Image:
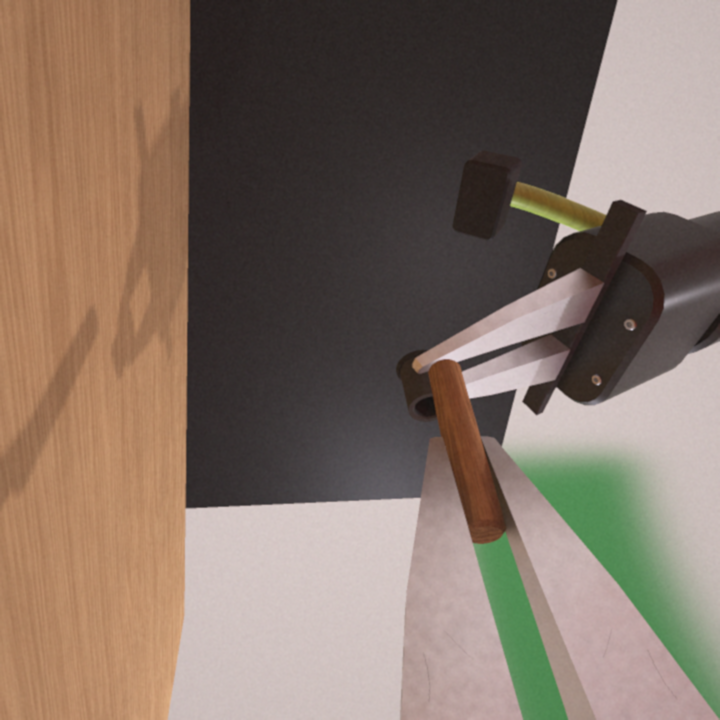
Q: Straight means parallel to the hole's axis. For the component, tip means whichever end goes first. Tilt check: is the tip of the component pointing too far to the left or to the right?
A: right

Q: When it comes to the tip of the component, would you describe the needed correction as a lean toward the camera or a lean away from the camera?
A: Toward

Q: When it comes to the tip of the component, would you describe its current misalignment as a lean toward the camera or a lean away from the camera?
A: Away

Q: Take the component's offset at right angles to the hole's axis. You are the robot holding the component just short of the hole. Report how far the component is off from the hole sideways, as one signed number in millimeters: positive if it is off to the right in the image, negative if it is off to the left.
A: +8.8 mm

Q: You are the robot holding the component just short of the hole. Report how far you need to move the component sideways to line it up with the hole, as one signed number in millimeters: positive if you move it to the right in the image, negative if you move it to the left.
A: -8.8 mm

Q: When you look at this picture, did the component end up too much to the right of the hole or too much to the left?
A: right

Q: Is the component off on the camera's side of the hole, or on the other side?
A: the camera's side

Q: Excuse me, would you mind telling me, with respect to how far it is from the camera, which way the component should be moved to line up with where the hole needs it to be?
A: Farther from the camera
